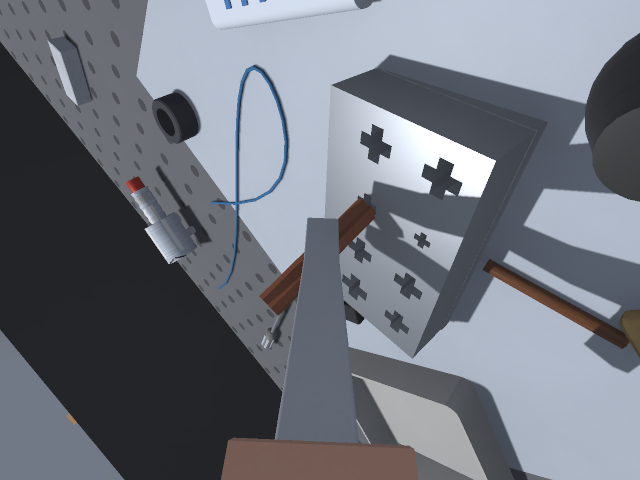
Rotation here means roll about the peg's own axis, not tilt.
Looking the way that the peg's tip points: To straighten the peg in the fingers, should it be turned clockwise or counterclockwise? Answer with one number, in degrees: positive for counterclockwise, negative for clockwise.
-29

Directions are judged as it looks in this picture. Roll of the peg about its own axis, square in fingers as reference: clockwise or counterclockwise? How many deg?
Counterclockwise, 29 degrees

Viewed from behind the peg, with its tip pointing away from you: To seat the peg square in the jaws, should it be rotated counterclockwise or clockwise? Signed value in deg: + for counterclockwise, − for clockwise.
-29
